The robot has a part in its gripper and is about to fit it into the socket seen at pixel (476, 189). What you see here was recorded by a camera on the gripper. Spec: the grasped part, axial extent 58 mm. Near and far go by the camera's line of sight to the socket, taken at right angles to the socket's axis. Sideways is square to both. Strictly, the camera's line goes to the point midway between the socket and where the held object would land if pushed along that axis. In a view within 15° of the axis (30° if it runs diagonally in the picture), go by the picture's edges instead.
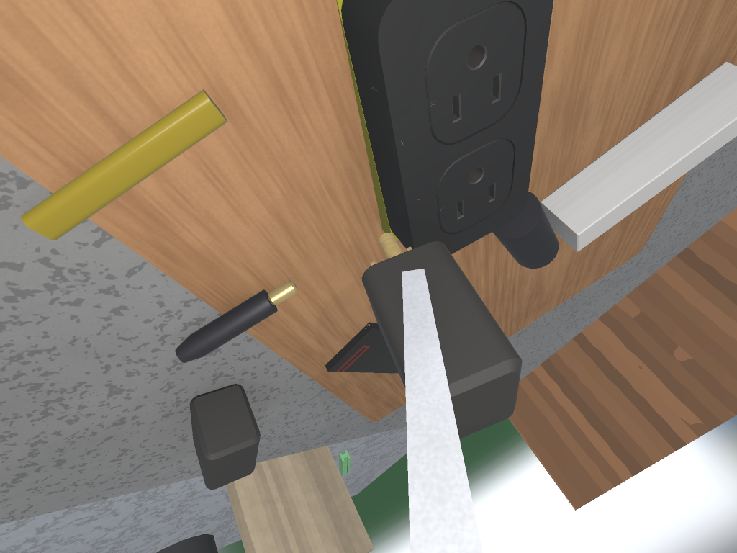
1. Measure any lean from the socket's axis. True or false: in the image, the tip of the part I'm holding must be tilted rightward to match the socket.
False
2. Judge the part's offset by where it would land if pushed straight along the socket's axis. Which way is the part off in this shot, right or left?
It's off to the left.
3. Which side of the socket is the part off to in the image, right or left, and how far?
Left, 33 mm
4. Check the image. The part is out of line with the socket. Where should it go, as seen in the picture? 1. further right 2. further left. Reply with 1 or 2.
1
